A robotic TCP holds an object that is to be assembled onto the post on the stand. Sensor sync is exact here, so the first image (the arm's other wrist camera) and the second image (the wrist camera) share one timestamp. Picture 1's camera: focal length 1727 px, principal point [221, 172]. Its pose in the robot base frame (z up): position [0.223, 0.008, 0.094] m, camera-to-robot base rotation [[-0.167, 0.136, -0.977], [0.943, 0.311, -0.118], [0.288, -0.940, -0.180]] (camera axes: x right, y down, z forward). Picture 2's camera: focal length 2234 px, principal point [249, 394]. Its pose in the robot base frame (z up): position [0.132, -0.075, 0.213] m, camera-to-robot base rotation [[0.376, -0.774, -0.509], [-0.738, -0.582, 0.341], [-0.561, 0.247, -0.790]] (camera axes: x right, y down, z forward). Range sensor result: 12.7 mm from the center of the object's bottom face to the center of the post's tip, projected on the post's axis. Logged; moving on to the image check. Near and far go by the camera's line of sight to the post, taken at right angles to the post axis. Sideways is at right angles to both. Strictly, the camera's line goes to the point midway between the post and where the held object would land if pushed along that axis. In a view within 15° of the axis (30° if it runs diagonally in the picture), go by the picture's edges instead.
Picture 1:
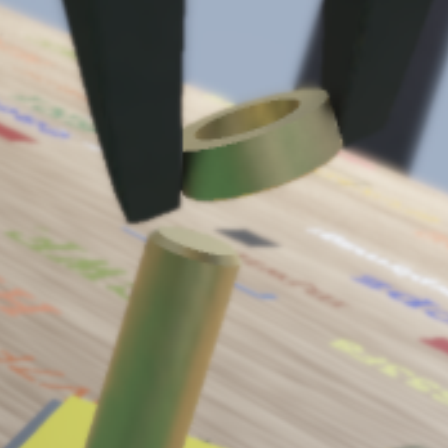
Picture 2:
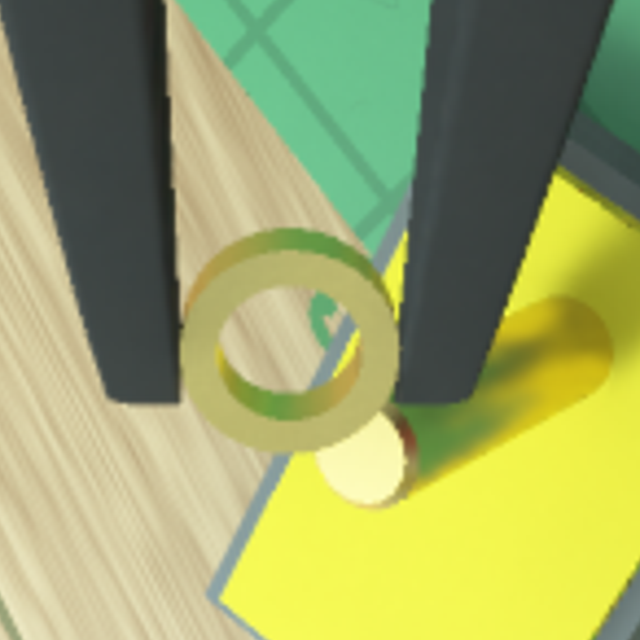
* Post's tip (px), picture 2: [359, 453]
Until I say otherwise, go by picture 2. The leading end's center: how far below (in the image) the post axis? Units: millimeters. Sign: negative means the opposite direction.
-12
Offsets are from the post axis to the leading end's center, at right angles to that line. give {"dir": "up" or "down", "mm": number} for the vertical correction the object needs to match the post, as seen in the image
{"dir": "down", "mm": 12}
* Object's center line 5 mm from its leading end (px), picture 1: [249, 126]
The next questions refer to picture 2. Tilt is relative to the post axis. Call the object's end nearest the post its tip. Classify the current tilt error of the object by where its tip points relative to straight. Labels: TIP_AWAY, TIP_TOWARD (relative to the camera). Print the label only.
TIP_AWAY
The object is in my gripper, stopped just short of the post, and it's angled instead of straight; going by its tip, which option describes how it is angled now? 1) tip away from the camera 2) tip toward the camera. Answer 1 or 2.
1
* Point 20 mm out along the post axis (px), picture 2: [233, 517]
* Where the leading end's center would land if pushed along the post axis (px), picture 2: [367, 295]
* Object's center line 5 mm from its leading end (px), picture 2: [289, 350]
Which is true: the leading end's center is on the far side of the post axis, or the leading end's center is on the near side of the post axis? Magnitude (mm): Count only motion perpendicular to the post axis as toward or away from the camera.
8 mm to the near side
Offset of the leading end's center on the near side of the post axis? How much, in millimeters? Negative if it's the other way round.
8
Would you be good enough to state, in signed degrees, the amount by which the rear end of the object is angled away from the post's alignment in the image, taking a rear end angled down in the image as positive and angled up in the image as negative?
+21.9°
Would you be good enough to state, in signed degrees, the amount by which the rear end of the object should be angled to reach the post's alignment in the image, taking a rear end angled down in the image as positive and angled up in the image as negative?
-21.9°
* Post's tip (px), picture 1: [197, 240]
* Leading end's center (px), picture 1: [263, 170]
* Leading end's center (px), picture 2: [288, 327]
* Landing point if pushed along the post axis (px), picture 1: [229, 280]
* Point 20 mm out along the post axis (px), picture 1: [247, 76]
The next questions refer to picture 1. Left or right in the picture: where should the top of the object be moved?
Right
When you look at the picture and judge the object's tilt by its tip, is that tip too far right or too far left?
The tip is too far right.
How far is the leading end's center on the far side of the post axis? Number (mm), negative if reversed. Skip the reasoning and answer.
-14
